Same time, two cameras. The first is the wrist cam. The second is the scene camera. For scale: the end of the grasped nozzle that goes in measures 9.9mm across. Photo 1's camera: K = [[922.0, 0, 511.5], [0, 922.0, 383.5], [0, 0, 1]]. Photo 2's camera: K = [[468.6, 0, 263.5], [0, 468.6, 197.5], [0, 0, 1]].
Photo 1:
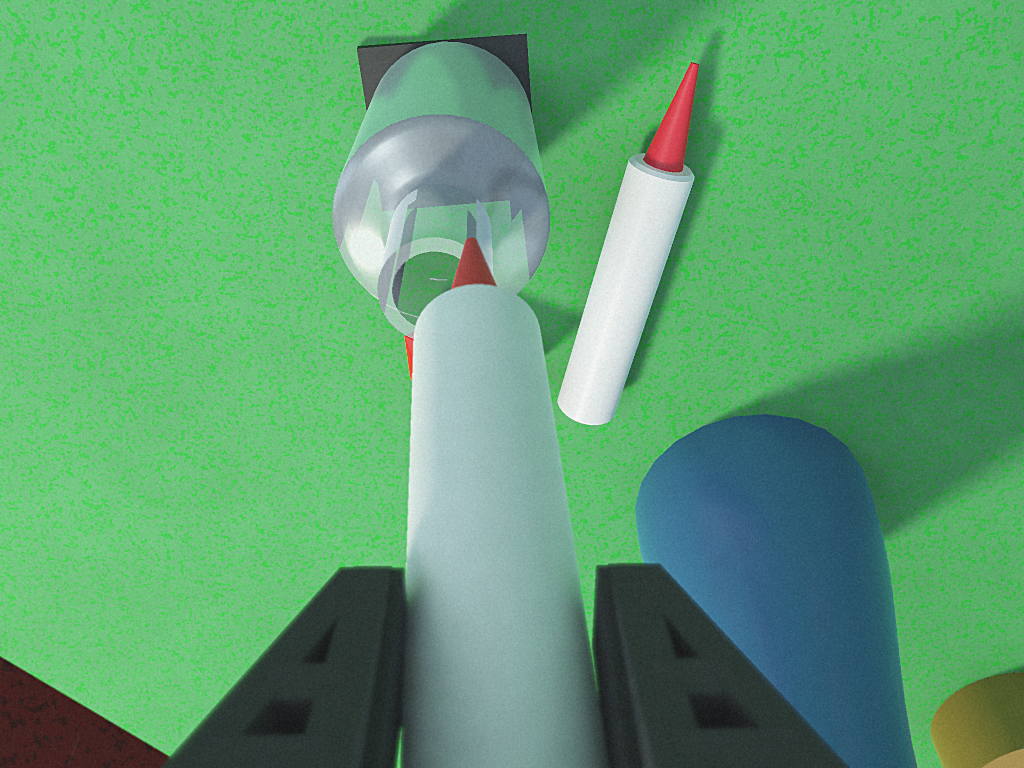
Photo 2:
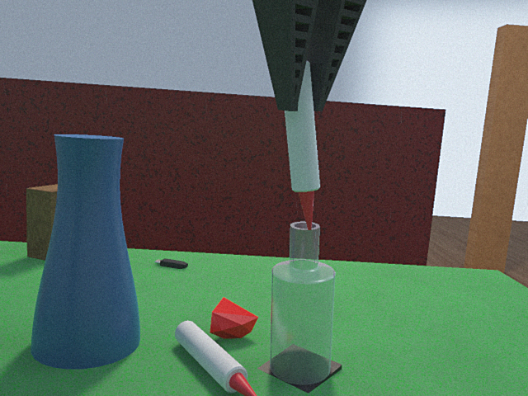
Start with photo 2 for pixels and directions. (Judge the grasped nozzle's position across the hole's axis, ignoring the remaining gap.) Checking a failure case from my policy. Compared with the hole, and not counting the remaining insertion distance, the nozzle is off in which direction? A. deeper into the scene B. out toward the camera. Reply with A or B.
B

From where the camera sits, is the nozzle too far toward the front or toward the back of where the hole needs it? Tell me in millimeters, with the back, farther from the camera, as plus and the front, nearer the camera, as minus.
-9.5 mm

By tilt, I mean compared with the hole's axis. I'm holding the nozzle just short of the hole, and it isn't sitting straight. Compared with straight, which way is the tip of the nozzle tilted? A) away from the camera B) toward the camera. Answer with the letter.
B

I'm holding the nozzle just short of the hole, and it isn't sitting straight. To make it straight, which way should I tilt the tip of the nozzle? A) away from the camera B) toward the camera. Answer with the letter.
A

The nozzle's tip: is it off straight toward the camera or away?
Toward, by 3°.

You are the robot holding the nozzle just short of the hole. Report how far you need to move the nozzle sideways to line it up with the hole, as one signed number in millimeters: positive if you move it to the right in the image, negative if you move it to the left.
-2.9 mm

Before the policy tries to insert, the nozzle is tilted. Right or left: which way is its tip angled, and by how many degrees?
Right, 7 degrees
